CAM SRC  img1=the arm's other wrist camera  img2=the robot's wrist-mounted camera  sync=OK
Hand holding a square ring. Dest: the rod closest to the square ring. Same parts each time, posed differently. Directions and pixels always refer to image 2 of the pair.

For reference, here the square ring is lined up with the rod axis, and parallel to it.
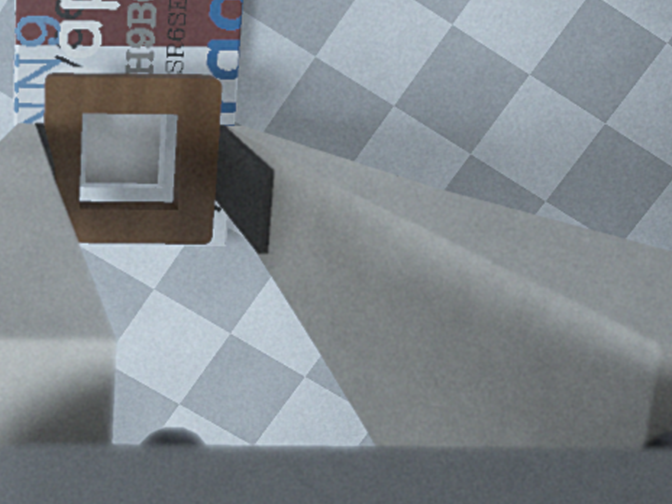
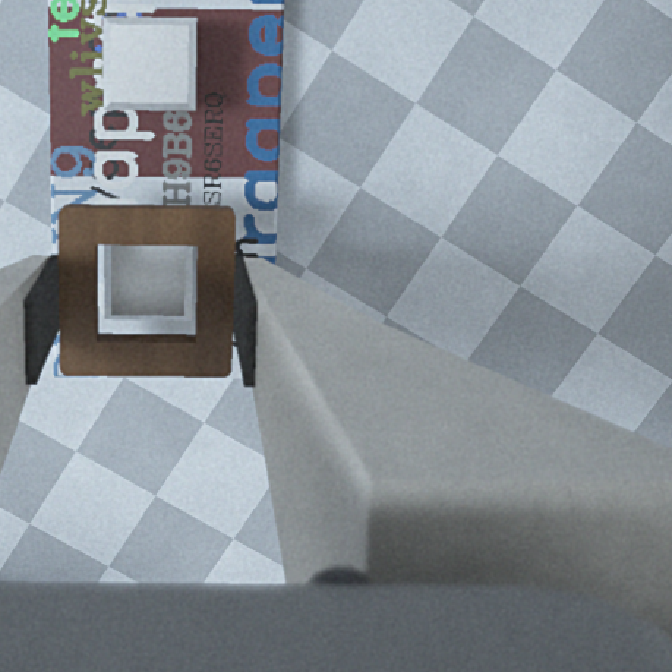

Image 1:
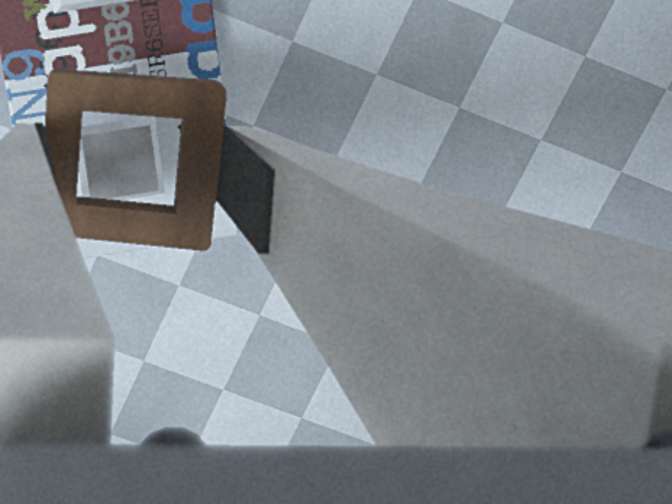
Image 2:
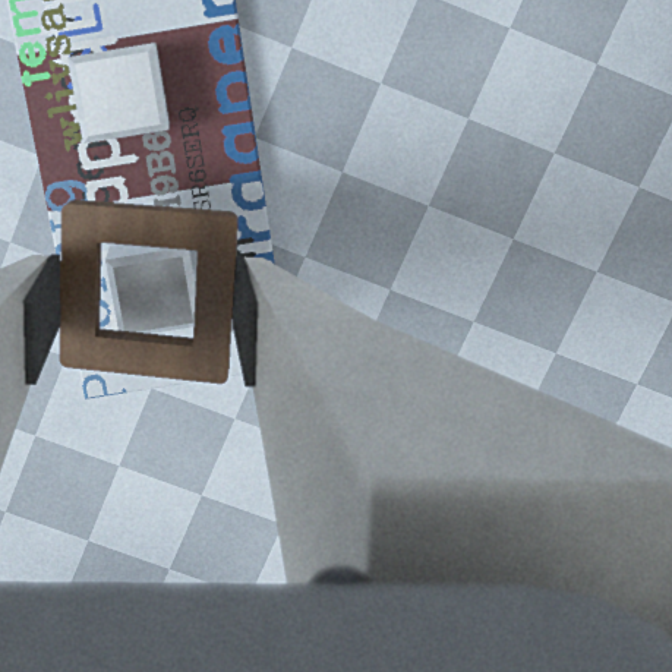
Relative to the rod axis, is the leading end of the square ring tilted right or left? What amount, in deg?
right, 8°

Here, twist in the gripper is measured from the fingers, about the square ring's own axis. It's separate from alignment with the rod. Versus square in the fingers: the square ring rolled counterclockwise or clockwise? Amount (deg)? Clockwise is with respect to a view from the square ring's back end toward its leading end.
clockwise, 2°

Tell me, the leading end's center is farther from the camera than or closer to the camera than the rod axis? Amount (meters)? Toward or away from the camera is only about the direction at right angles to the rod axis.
closer, 0.0061 m

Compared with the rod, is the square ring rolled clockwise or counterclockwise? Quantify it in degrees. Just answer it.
clockwise, 12°
